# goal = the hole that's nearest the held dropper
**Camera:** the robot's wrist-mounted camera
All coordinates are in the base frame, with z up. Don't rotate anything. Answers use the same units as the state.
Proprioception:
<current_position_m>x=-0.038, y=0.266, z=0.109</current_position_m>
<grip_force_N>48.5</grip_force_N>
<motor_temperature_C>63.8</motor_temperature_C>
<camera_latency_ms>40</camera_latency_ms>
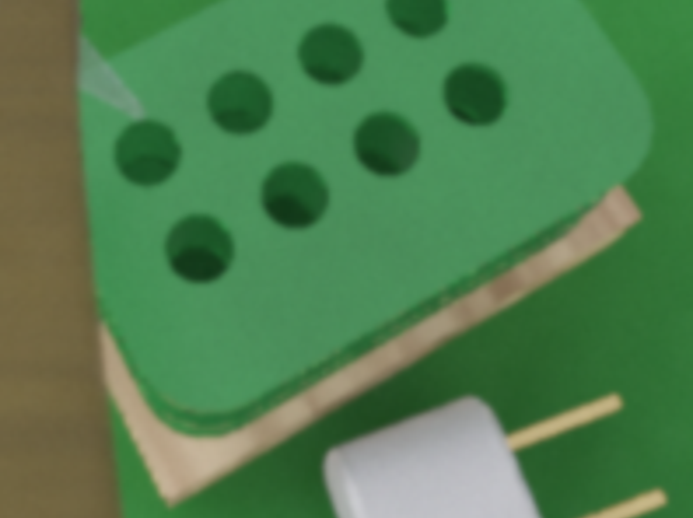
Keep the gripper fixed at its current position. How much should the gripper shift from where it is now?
x=0.000, y=0.000, z=0.000
